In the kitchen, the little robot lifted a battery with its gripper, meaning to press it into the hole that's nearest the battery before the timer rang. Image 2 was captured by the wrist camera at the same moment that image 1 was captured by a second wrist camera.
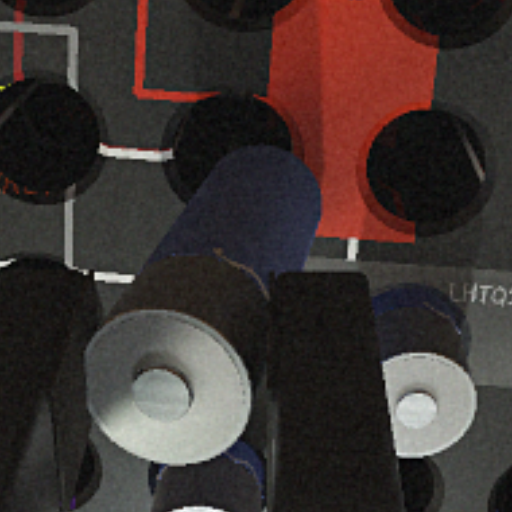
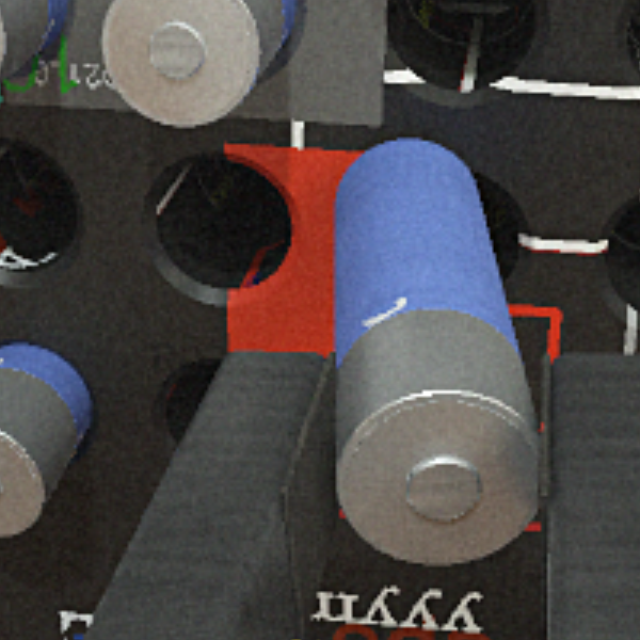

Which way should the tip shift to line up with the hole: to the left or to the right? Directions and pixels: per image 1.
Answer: left
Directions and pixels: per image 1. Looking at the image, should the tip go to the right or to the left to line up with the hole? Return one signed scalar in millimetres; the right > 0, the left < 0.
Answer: -6.5
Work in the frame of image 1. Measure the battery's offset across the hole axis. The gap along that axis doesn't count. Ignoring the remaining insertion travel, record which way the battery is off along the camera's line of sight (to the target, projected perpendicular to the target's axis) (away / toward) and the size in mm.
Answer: Away, 6.9 mm
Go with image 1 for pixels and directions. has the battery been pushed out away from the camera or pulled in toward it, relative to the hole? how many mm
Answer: pushed out away from the camera, 6.9 mm
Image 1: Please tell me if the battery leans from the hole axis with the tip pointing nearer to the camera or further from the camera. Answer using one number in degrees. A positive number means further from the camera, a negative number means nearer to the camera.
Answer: 0
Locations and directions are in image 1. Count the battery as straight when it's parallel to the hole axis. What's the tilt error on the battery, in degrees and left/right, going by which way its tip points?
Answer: 8° right
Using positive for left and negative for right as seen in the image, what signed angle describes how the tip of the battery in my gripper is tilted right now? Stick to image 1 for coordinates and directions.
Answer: -8°
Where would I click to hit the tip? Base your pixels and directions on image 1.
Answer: (263, 202)
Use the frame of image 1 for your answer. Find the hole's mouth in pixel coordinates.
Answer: (232, 154)
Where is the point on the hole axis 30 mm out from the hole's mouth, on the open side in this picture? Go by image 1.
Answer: (220, 215)
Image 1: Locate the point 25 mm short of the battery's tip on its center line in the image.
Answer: (236, 253)
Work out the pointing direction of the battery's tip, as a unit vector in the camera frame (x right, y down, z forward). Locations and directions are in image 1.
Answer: [0.15, -0.26, 0.95]
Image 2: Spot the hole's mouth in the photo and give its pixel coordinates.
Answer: (447, 246)
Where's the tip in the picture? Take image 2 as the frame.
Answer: (407, 206)
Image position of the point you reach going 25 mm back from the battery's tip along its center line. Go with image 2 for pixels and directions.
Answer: (416, 282)
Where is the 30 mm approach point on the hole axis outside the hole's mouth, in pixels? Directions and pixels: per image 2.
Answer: (433, 339)
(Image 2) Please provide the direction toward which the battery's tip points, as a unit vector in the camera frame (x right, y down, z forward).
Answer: [-0.15, -0.38, 0.91]
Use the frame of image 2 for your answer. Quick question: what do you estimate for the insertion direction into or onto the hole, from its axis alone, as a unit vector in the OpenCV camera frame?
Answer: [-0.02, -0.36, 0.93]
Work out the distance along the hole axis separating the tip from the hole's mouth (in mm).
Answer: 3.0
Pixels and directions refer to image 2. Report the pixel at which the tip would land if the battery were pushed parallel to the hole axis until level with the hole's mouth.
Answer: (408, 198)
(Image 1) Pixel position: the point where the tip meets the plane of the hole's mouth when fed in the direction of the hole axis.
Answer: (263, 196)
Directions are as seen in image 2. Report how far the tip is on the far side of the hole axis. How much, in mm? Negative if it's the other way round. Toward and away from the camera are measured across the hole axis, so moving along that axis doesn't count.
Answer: -6.4
